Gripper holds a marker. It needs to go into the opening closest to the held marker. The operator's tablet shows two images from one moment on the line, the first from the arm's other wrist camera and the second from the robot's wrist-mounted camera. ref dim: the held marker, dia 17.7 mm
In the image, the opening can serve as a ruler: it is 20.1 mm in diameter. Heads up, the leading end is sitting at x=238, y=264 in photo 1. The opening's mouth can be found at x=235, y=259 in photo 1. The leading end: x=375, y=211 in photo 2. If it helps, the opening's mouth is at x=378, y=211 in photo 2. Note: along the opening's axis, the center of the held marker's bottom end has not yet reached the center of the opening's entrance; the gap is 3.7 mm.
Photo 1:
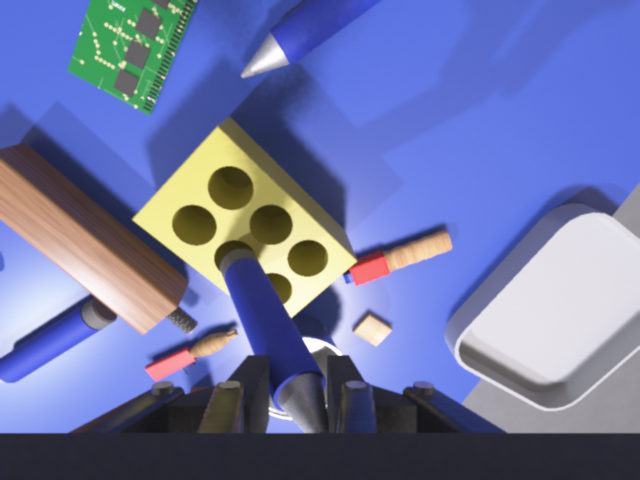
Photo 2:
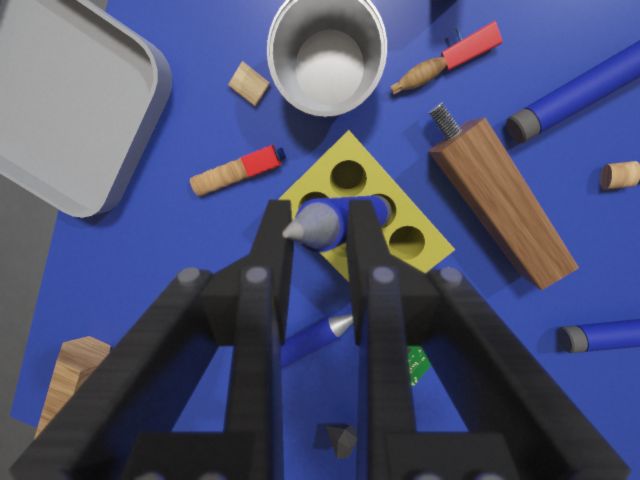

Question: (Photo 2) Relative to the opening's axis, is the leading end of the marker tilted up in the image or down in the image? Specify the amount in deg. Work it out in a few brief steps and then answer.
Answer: Leading end at x=375, y=211
50 mm back along its center line: x=345, y=219
If it were straight, that would be at x=386, y=235
The difference has a component of 14.1 px up in the image
At about 2.44 px/mm, that's 14.1 / 2.44 = 5.8 mm
Its back end leans asin(5.8 / 50) = 7° that way, so its leading end points down in the image
Final answer: down, 7°
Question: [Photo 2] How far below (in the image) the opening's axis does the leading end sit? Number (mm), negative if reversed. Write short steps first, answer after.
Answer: Leading end at x=375, y=211, opening at x=378, y=211
Gap along the axis ≈ 3.7 mm
Pushed straight in, it lands at x=374, y=210
Its miss has a component of 1.2 px up in the image
Scale that way ≈ 1.79 px/mm
Offset = 1.2 / 1.79 = 0.7 mm
Final answer: -0.7
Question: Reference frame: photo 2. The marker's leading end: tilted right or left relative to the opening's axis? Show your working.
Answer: Leading end at x=375, y=211
50 mm back along its center line: x=345, y=219
If it were straight, that would be at x=386, y=235
The difference has a component of 41.7 px left
At about 2.53 px/mm, that's 41.7 / 2.53 = 16.5 mm
Its back end leans asin(16.5 / 50) = 19° that way, so its leading end points right
Final answer: right
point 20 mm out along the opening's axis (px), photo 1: x=230, y=280
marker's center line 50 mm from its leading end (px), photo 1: x=272, y=334
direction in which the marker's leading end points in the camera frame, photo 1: [-0.40, -0.48, 0.79]
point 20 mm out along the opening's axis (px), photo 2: x=382, y=219
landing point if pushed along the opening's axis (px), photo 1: x=239, y=260
